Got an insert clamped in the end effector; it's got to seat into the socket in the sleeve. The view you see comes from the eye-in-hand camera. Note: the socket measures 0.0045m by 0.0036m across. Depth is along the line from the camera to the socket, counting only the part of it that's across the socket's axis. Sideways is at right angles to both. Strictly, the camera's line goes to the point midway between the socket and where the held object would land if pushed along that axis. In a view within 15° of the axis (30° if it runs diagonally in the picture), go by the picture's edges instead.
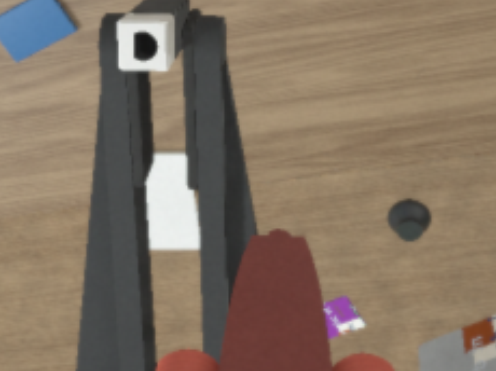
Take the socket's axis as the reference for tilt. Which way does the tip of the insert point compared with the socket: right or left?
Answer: Left
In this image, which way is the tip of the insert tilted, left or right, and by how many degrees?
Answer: Left, 1.7 degrees
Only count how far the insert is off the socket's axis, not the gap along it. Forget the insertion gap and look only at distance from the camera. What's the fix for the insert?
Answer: Move it toward the camera.
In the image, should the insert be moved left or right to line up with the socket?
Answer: Left
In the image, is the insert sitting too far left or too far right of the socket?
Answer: Right
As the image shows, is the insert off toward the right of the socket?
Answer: Yes
